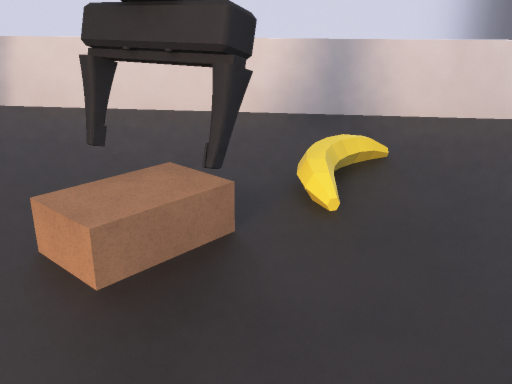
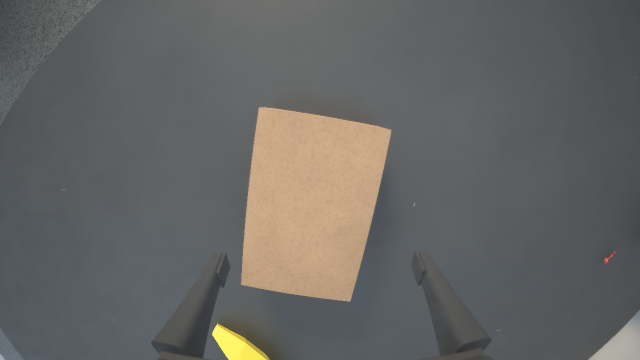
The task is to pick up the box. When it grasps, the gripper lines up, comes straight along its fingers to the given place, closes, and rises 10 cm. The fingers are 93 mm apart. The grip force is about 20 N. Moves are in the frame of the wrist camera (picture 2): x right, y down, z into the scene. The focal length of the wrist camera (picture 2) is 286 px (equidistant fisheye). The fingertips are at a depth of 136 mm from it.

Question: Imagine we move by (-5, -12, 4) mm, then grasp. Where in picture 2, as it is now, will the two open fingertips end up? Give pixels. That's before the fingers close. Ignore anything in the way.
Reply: (220, 235) and (402, 234)

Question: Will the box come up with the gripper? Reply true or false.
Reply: false
